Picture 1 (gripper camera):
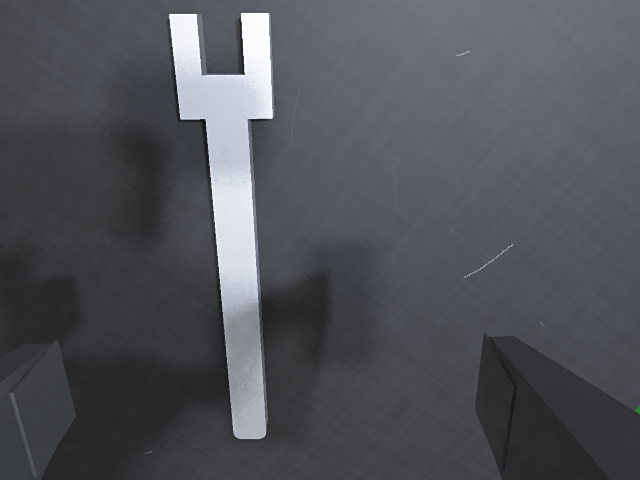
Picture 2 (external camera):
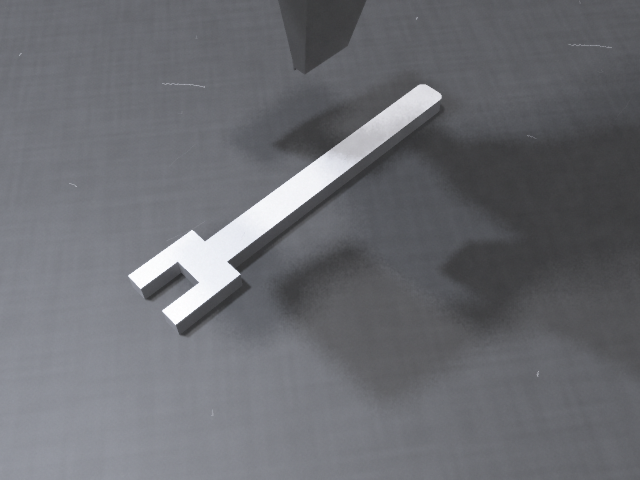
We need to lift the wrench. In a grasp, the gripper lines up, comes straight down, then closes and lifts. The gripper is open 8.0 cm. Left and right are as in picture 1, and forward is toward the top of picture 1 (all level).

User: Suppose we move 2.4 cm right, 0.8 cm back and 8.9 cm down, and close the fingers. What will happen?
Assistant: A finger hits the wrench on the way in.

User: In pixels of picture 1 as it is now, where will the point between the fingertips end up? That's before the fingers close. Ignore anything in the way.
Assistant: (360, 243)

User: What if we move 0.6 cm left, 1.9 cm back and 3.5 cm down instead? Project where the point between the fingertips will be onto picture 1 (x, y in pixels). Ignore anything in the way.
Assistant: (265, 354)

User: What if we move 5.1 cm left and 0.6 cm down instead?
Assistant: (27, 357)
